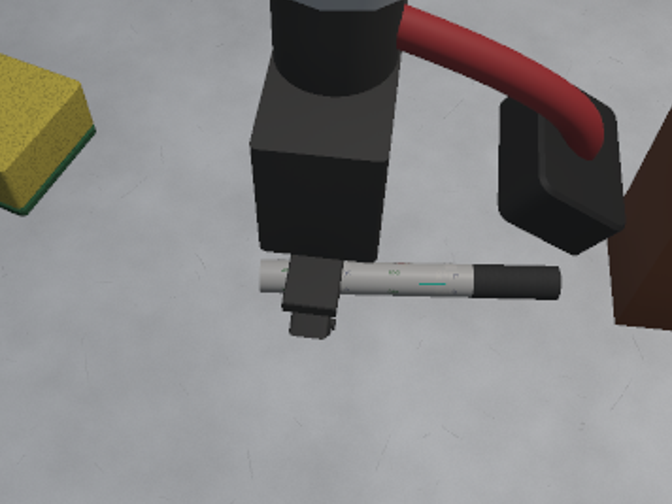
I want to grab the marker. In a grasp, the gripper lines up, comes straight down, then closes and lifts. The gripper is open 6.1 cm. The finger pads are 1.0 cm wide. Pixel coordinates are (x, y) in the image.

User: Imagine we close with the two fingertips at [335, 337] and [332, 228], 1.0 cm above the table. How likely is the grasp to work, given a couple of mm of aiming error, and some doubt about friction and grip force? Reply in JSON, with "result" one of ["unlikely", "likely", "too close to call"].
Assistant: {"result": "too close to call"}
